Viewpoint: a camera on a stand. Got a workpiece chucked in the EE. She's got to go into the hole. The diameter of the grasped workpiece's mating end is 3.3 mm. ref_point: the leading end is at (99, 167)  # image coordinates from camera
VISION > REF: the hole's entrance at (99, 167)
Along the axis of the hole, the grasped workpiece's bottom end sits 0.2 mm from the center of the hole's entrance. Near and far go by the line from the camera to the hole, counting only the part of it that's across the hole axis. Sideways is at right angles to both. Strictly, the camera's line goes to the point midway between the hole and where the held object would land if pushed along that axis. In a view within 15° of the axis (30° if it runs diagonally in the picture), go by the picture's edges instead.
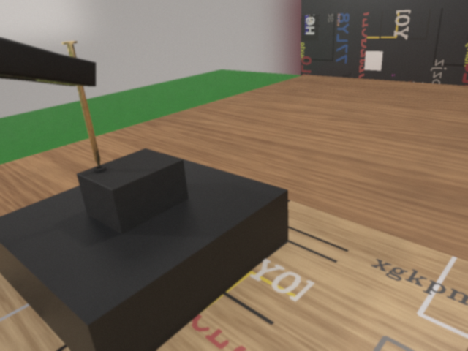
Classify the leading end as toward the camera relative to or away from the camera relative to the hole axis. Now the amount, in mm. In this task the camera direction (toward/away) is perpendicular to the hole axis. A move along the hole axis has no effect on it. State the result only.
0.0 mm

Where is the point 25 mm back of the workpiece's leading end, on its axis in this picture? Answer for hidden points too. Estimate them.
(89, 126)

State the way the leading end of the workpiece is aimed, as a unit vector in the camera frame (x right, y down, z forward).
[0.07, 0.91, 0.42]

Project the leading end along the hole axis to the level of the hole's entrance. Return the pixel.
(99, 167)
